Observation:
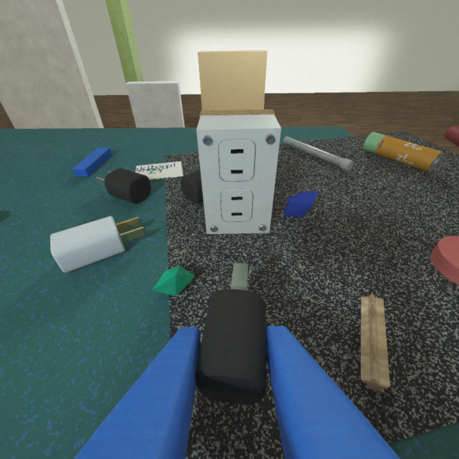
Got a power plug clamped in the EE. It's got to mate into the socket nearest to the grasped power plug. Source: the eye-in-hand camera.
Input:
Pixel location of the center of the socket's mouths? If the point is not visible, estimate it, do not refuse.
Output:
(236, 206)
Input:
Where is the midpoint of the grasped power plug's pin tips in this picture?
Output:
(240, 273)
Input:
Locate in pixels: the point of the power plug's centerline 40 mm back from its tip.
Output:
(232, 366)
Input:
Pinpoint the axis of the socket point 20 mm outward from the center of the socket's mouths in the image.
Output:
(237, 225)
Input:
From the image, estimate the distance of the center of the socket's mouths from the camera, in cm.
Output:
16.6 cm
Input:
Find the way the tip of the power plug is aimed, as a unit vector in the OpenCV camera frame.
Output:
[0.11, -0.62, 0.77]
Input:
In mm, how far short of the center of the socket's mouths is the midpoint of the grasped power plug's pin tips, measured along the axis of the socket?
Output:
61 mm
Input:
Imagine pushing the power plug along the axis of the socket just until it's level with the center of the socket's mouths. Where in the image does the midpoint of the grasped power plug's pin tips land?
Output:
(236, 199)
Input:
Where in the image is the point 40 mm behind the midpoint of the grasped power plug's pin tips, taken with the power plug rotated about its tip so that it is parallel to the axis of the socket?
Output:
(246, 366)
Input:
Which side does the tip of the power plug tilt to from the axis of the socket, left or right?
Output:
right
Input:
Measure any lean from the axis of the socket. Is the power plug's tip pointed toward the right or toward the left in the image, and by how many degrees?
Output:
Toward the right, 7°
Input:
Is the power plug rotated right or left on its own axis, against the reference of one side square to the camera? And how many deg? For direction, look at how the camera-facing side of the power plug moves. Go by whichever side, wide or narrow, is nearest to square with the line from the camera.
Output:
left, 3 degrees
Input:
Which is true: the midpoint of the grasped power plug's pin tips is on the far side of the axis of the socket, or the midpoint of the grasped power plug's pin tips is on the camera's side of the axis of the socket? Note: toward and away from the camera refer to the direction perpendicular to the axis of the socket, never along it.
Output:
camera's side
